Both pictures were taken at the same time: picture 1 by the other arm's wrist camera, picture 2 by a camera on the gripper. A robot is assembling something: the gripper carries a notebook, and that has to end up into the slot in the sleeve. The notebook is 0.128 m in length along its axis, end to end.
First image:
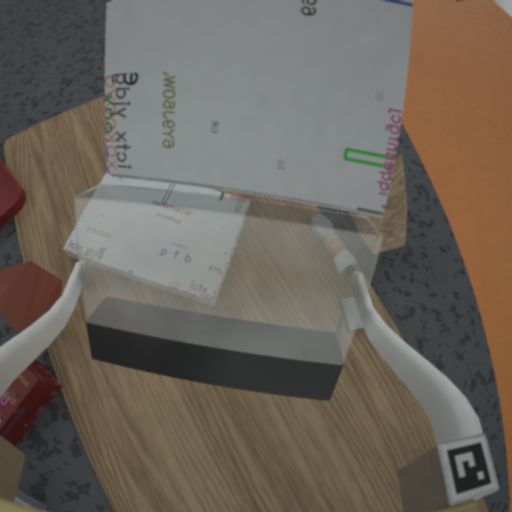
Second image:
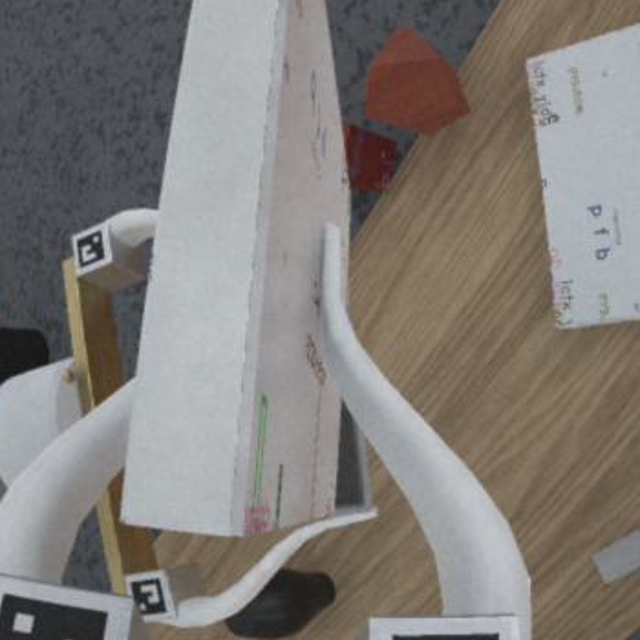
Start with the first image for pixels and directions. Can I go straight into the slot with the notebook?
No. Swing the notebook's rear end 2.7° away from the camera, pivoting on its leading end. Roll it 8.9° counterclockwise, as seen from its rear end. Shift the notebook 0.33 cm left. Then push it straight in.
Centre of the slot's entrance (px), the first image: [225, 204]
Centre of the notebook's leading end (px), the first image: [237, 187]
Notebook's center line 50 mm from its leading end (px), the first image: [248, 27]
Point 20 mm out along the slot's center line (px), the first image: [231, 141]
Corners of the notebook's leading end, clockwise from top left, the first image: [110, 176], [125, 170], [377, 207], [380, 217]
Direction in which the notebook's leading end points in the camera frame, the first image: [-0.05, 0.88, 0.47]
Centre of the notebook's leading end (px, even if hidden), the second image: [322, 348]
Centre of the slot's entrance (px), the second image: [317, 342]
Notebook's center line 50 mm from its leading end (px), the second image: [302, 298]
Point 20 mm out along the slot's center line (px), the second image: [314, 326]
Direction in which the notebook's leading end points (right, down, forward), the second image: [0.14, 0.39, 0.91]
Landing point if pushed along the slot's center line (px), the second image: [323, 352]
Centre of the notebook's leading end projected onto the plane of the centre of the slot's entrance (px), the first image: [236, 204]

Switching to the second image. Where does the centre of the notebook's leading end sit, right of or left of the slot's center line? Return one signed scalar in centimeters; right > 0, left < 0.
0.14

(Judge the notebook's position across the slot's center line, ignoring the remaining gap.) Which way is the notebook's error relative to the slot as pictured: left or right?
Right

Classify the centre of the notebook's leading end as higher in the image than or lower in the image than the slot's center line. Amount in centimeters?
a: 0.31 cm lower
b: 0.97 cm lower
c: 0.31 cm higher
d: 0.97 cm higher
a

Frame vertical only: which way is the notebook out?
Toward the bottom
